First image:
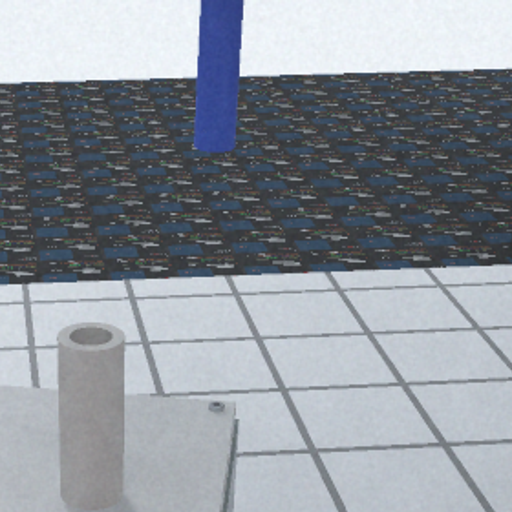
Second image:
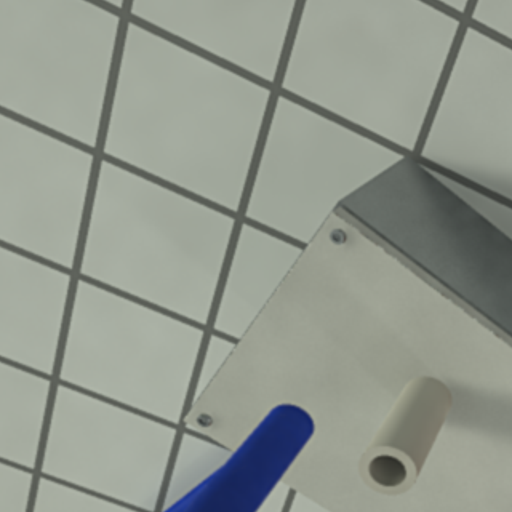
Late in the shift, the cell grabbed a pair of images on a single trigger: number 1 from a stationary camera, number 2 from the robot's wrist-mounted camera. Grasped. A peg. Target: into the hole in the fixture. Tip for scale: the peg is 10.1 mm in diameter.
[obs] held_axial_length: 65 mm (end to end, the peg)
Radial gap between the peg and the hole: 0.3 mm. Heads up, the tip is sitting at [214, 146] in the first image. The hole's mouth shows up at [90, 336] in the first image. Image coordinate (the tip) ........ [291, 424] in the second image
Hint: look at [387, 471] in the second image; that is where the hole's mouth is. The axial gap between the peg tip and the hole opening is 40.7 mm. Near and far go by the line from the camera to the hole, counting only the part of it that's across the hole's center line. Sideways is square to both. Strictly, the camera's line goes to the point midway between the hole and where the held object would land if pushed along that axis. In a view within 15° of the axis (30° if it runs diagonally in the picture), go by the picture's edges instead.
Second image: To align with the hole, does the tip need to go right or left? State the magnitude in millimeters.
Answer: Right, 25.7 mm
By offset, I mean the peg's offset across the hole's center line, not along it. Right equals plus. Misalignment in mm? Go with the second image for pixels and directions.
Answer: -25.7 mm
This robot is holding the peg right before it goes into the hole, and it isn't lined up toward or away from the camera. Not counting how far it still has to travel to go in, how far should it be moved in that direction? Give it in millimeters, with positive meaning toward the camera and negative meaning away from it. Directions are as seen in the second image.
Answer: -28.7 mm
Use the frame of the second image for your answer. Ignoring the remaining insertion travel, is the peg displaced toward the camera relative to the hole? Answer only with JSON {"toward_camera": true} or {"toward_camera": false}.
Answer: {"toward_camera": true}
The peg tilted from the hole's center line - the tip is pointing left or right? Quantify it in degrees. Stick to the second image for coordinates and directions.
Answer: Left, 1°
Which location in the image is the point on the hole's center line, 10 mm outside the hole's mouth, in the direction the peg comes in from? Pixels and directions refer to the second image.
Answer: [376, 490]
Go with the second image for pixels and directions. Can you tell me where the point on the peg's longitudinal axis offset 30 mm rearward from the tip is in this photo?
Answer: [228, 502]
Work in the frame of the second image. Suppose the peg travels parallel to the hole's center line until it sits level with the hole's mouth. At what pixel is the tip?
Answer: [352, 349]
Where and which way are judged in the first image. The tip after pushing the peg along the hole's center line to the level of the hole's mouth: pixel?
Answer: [207, 298]
